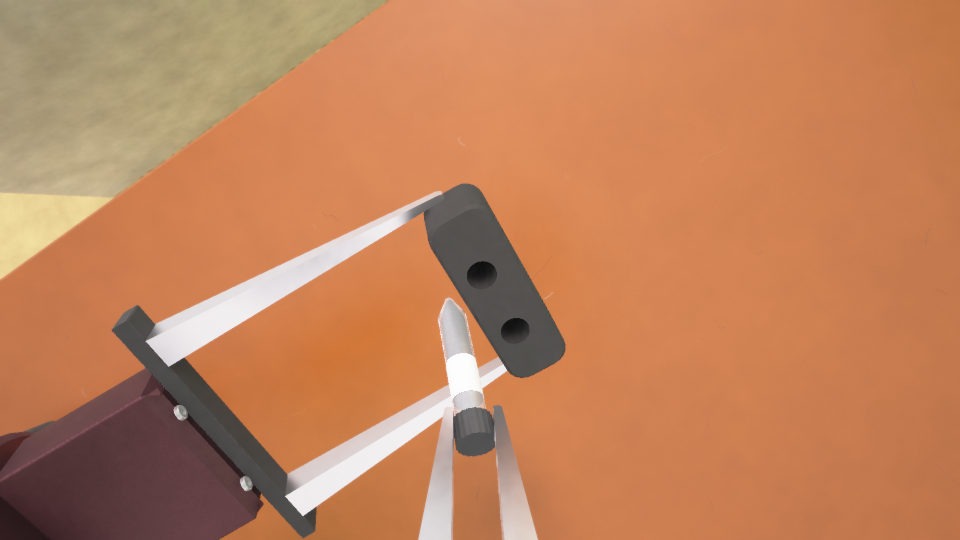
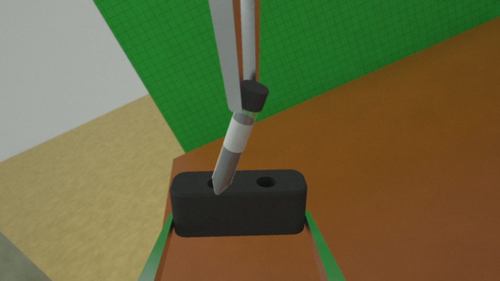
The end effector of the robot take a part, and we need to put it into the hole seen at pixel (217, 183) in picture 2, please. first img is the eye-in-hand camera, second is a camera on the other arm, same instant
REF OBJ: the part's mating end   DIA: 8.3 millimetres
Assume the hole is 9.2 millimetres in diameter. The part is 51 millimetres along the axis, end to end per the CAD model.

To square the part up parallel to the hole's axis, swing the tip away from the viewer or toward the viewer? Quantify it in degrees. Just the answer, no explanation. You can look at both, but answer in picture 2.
9 deg toward

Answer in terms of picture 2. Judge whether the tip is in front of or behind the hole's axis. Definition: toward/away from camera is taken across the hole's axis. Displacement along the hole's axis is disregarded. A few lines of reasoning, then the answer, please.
Picture 2: tip at (217, 193), hole at (217, 183)
Picture 1: tip at (448, 300), hole at (481, 275)
Let g be the gap along the axis, d the offset away from picture 2's camera, and s the offset to the right in picture 2
s ≈ -0.3 mm
In picture 2 it looks -4.2 mm out along the axis: 0.84 g + 0.54 d = -4.2
In picture 1 it looks -11.9 mm across the axis (right is positive): 0.97 d + 0.25 s = -11.9
Solving: g = 2.8 mm, d = -12.2 mm
So: in front

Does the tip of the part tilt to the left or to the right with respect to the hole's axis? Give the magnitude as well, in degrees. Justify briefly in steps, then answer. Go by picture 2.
Tip at (217, 193)
50 mm back along its center line: (254, 88)
If it were straight, that would be at (210, 76)
The difference has a component of 42.2 px to the right
At about 2.83 px/mm, that's 42.2 / 2.83 = 14.9 mm
Its tail end leans asin(14.9 / 50) = 17° that way, so its tip points to the left
So: 17 deg left
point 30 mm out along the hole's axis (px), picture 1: (498, 320)
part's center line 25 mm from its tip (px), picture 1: (461, 364)
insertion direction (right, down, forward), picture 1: [-0.12, -0.39, 0.91]
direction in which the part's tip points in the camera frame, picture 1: [-0.16, -0.67, 0.73]
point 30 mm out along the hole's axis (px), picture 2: (214, 122)
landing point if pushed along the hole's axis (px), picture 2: (217, 198)
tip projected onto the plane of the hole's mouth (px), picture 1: (447, 296)

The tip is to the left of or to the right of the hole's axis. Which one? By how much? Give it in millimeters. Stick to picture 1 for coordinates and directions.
11.6 mm left

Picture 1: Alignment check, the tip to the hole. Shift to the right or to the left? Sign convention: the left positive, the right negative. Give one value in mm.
-11.6
